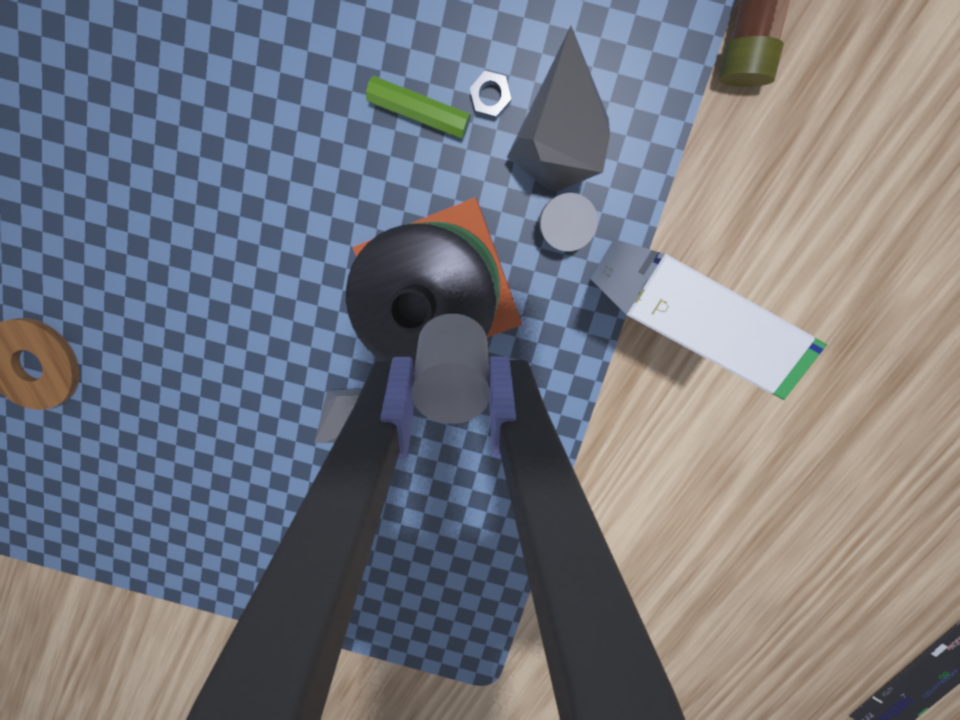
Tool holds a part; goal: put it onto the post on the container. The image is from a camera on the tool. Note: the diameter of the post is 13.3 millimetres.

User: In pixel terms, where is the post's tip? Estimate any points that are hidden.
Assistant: (409, 310)
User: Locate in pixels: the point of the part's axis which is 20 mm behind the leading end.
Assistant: (451, 388)
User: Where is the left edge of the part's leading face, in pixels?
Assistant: (418, 344)
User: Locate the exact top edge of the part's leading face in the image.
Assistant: (452, 313)
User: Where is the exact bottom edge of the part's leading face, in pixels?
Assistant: (453, 370)
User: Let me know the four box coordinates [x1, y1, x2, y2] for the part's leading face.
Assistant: [418, 313, 487, 370]
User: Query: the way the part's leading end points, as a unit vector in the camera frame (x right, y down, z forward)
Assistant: [-0.02, -0.59, 0.81]
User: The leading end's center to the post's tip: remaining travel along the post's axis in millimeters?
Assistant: 10.8 mm
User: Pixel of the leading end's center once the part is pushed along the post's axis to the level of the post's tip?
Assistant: (457, 333)
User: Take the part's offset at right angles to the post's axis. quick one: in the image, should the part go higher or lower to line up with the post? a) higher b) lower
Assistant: a
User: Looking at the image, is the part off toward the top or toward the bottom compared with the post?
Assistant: It's off toward the bottom of the image.
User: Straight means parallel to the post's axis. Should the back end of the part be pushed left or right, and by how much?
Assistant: Left, 6°
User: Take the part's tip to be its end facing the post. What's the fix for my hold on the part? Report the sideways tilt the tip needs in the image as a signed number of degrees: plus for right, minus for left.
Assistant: 6°
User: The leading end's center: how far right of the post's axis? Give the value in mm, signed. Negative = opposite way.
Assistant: 14.6
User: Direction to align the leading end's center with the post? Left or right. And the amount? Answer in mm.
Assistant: left, 14.6 mm
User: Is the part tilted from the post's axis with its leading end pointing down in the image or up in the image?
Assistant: up
